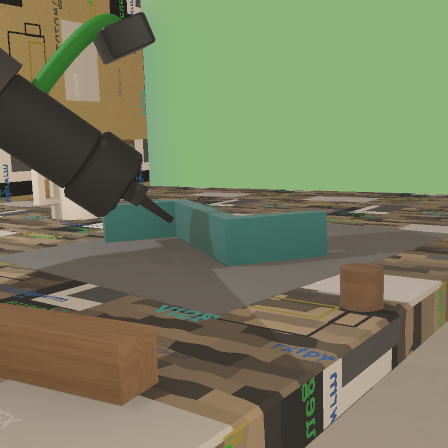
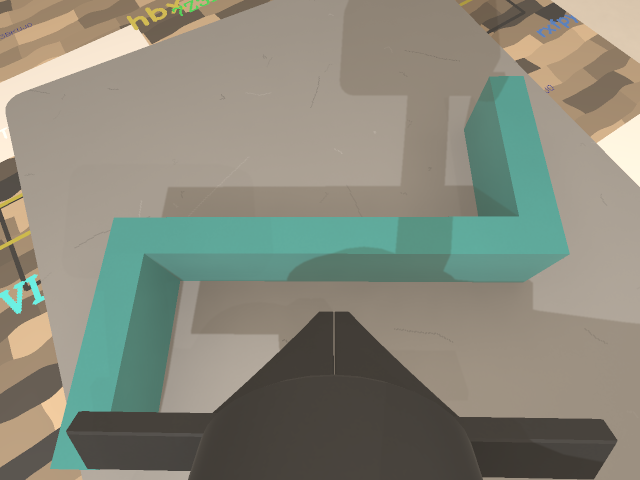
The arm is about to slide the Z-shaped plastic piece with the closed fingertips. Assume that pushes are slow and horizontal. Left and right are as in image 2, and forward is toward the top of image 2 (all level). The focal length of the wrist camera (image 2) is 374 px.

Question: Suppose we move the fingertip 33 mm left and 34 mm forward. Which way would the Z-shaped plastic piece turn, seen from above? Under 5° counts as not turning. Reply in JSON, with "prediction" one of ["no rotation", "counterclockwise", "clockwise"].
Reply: {"prediction": "clockwise"}

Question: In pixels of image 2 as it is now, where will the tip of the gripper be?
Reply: [247, 228]
